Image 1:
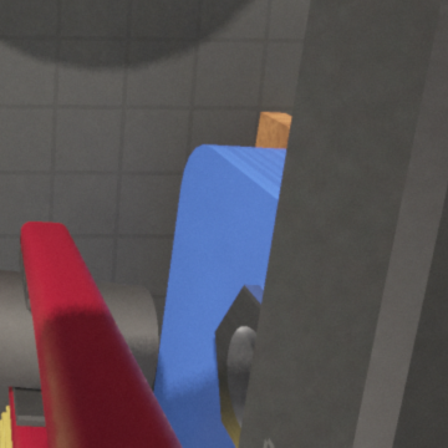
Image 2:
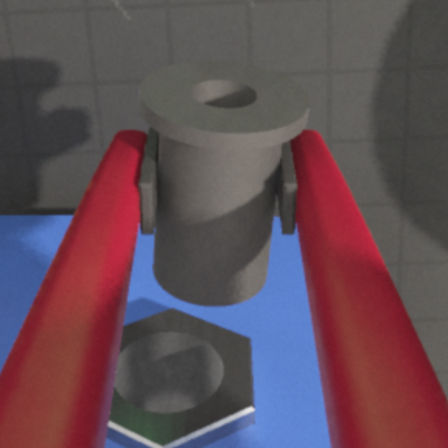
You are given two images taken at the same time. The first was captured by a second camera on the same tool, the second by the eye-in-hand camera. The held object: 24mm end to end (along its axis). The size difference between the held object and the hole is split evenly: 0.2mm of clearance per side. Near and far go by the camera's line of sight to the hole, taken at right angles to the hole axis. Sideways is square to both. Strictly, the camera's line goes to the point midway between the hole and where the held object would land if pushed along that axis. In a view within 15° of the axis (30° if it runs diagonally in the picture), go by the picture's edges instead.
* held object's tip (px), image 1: (139, 341)
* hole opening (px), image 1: (249, 383)
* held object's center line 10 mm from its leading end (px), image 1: (67, 333)
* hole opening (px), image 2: (168, 370)
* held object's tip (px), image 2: (210, 269)
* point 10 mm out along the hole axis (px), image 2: (166, 309)
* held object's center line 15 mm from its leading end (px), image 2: (218, 165)
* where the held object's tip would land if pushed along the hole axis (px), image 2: (210, 369)
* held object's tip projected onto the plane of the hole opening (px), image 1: (255, 345)
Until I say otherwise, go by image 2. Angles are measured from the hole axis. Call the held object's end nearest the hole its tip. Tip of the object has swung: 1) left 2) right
1
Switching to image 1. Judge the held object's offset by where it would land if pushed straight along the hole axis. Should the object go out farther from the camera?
Yes
